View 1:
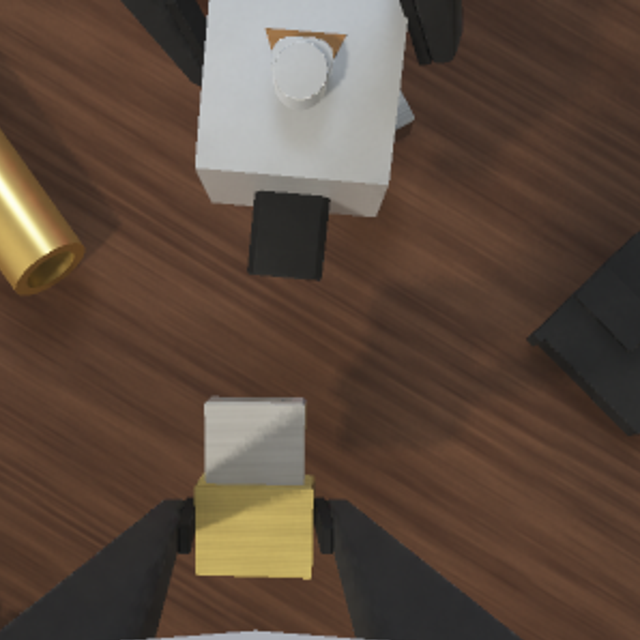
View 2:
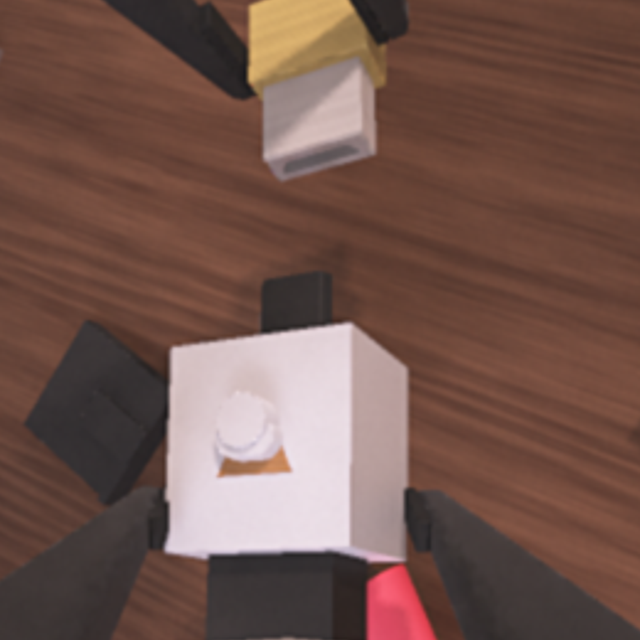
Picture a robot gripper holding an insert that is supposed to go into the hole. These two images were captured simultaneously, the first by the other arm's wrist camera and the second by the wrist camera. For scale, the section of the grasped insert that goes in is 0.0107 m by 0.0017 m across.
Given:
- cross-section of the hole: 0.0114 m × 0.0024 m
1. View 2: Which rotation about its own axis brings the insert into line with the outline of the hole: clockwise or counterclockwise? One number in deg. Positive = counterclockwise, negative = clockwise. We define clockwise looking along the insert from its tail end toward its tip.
-1.4
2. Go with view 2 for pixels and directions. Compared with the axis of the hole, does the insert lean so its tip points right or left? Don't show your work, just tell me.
right
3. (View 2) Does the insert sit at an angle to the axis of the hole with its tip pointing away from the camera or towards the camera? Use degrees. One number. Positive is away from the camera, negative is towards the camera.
-9.2
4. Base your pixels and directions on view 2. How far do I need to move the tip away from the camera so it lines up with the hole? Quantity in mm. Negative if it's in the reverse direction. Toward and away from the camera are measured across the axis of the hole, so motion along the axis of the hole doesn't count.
-2
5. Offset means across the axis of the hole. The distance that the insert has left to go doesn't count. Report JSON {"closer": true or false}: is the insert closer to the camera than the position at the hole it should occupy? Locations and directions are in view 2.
{"closer": false}
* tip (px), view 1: (284, 276)
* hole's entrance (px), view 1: (256, 399)
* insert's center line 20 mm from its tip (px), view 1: (299, 128)
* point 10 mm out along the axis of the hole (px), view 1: (256, 330)
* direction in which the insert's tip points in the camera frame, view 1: [-0.10, 0.98, 0.14]
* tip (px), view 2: (294, 277)
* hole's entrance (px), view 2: (319, 158)
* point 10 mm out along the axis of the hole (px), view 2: (320, 221)
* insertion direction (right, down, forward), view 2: [-0.01, -0.96, 0.30]
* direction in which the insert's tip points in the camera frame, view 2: [0.02, -0.99, 0.14]
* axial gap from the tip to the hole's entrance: 17 mm
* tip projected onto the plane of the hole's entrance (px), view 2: (293, 166)
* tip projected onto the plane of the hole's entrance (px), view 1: (282, 399)
